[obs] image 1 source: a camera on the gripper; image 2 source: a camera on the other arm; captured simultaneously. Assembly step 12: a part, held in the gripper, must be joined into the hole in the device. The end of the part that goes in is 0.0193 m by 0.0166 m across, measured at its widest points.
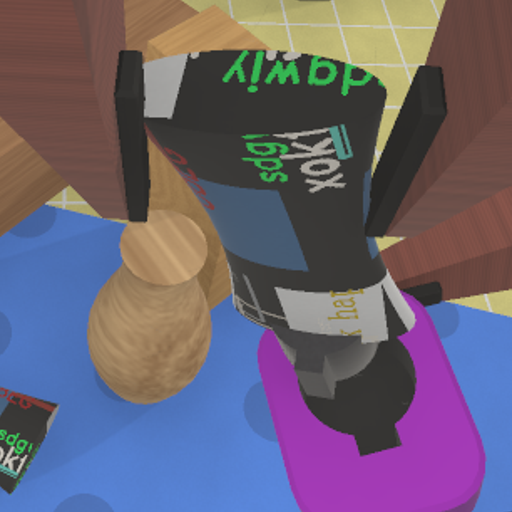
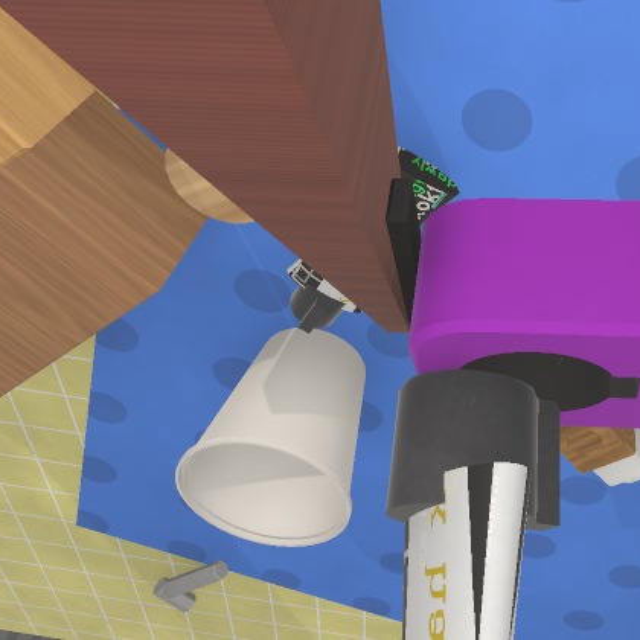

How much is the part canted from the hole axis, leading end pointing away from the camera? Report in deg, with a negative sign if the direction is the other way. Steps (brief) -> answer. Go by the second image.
Leading end at (469, 392)
20 mm back along its center line: (457, 575)
If it were straight, that would be at (455, 574)
The difference has a component of 1.3 px away from the camera
At about 1.54 px/mm, that's 1.3 / 1.54 = 0.8 mm
Its back end leans asin(0.8 / 20) = 2° that way, so its leading end points toward the camera
Final answer: -2
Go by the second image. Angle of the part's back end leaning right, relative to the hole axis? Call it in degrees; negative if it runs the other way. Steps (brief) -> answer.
Leading end at (469, 392)
20 mm back along its center line: (457, 575)
If it were straight, that would be at (455, 574)
The difference has a component of 2.1 px right
At about 9.46 px/mm, that's 2.1 / 9.46 = 0.2 mm
Its back end leans asin(0.2 / 20) = 1° that way, so its leading end points left
Final answer: 1
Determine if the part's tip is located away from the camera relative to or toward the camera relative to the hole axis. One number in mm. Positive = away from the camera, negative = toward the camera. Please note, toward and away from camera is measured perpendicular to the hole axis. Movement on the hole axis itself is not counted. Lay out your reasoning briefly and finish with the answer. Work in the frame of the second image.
The second image: leading end at (469, 392), hole at (534, 384)
The first image: leading end at (329, 333), hole at (355, 375)
Let g be the gap along the axis, d the offset away from the second image's camera, and s the offset to the right in the second image
s ≈ -7.7 mm
In the second image it looks 1.2 mm out along the axis: 0.93 g + 0.36 d + 0.02 s = 1.2
In the first image it looks -3.0 mm across the axis (right is positive): -1.0 d + 0.08 s = -3.0
Solving: g = 0.5 mm, d = 2.4 mm
Final answer: 2.4
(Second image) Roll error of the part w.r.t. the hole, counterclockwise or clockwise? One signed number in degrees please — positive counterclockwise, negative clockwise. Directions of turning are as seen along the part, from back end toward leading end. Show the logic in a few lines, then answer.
Across its leading end, its midline runs from (395, 379) to (538, 404)
Matched to the hole, that would run from (393, 390) to (545, 394)
So it's rolled about 25° clockwise
Final answer: -25
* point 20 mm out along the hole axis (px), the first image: (347, 330)
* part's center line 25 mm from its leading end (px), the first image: (307, 274)
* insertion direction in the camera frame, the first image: [0.25, 0.57, 0.78]
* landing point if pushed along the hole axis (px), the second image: (469, 388)
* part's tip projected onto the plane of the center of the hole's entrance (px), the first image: (329, 334)
